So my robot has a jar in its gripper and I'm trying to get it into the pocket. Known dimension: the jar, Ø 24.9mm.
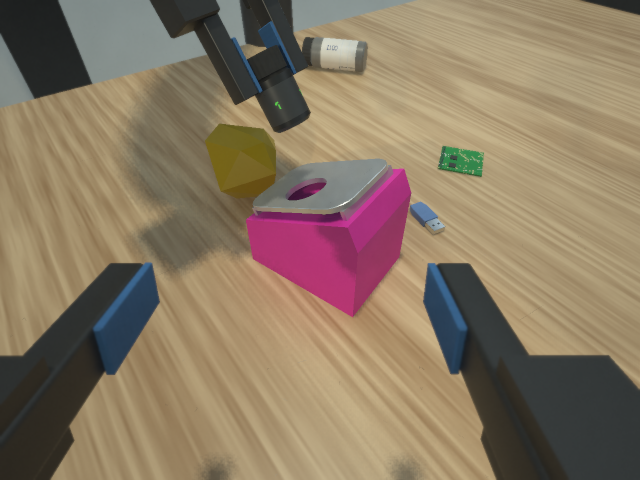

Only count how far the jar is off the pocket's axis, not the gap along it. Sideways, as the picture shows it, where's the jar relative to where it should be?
Too far right
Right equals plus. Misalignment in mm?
8.6 mm
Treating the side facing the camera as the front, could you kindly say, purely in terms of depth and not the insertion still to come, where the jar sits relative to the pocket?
In front of it
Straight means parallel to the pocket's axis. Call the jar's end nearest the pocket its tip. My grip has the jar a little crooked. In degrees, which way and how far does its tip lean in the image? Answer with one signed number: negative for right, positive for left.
-4.3°
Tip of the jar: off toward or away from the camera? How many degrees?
Toward, 6.0°
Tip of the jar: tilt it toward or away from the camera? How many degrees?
Away, 6.0°
